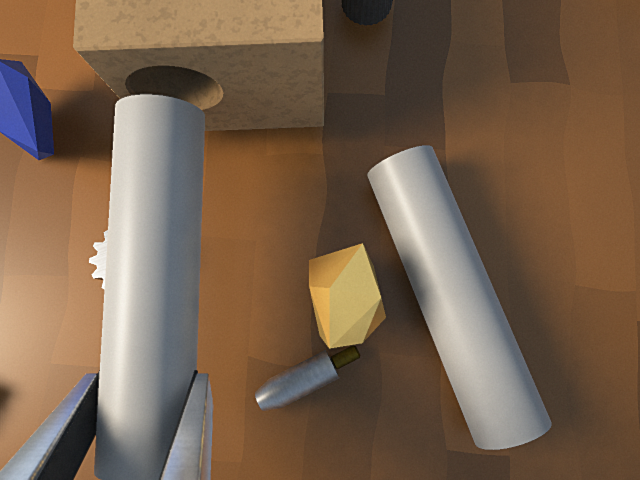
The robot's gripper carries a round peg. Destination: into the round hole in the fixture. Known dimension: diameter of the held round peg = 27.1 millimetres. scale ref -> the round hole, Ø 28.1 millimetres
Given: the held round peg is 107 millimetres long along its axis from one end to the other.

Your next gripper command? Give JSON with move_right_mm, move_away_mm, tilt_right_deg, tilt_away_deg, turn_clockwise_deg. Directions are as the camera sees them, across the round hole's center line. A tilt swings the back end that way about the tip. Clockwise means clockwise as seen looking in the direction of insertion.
{"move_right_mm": 4.1, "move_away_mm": -1.9, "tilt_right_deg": 1, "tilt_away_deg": -3, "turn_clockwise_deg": 0}
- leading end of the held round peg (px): (161,113)
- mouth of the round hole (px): (175,90)
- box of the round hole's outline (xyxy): [128, 67, 220, 110]
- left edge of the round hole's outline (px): (128,85)
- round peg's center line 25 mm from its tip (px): (158,189)
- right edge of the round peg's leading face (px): (205,118)
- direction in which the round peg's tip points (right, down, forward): [0.00, -0.99, 0.13]
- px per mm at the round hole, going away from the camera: 1.5
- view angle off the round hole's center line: 62.9 deg
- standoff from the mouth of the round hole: 7.2 mm
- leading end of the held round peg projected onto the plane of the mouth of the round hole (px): (162,92)
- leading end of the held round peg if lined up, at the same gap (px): (175,111)
